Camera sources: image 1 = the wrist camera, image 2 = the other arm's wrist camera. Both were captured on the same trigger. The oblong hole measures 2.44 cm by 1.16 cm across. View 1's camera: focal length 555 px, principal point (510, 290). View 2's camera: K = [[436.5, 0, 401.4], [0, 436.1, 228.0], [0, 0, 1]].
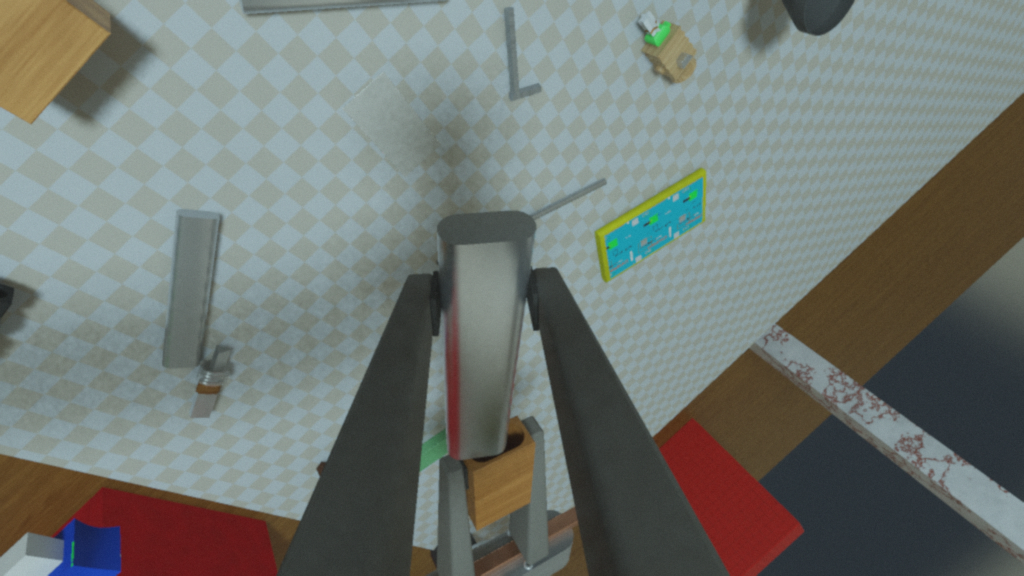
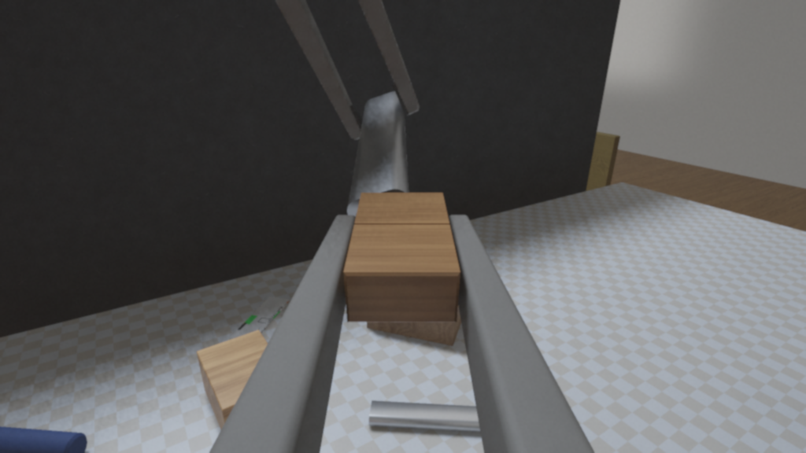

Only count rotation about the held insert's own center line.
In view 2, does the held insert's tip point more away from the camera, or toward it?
toward

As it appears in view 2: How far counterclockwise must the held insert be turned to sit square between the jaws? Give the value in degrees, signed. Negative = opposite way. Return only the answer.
6
